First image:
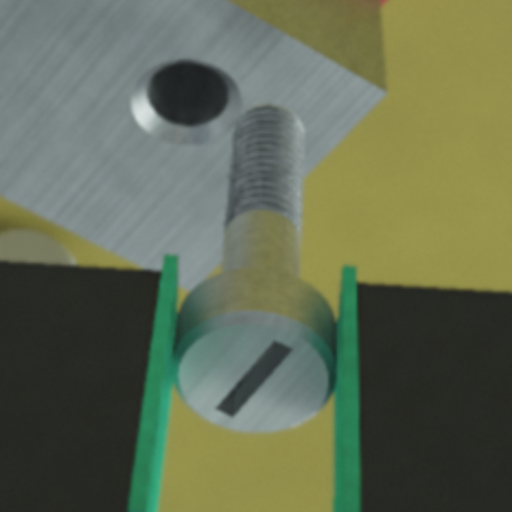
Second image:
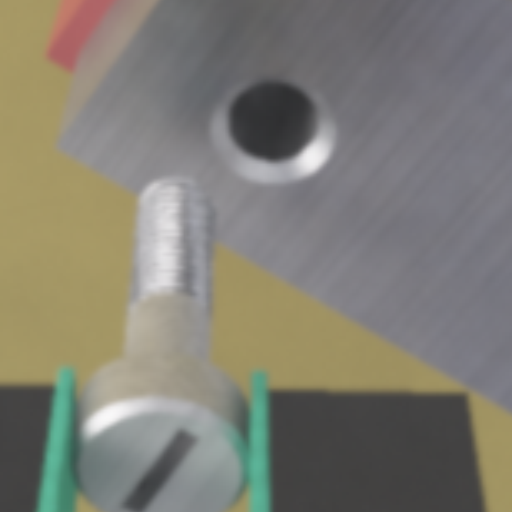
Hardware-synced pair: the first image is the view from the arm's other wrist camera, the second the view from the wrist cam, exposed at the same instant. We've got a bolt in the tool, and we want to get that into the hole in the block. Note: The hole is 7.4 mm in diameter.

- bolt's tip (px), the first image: [268, 131]
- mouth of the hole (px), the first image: [186, 103]
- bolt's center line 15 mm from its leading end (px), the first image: [261, 248]
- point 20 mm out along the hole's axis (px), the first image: [173, 264]
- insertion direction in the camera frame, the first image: [0.03, -0.60, 0.80]
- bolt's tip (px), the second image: [176, 208]
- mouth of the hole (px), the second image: [272, 129]
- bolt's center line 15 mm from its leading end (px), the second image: [168, 333]
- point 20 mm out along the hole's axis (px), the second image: [268, 268]
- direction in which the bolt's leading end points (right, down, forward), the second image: [0.06, -0.54, 0.84]
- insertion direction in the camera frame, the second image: [0.09, -0.48, 0.87]
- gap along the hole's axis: 7 mm
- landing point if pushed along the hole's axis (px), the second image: [182, 162]
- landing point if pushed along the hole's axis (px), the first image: [269, 78]

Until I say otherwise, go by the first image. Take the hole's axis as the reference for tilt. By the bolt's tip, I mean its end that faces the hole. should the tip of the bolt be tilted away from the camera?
no

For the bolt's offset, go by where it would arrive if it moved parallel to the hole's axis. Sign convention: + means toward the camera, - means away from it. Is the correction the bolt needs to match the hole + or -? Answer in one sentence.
The correction is -.

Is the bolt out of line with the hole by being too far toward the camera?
Yes

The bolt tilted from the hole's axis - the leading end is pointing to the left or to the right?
right

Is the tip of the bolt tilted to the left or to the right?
The tip is tilted to the right.

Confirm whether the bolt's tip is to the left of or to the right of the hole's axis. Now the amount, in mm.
right, 7 mm

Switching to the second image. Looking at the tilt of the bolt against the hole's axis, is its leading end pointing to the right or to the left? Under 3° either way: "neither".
neither

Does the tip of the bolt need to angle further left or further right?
Further right
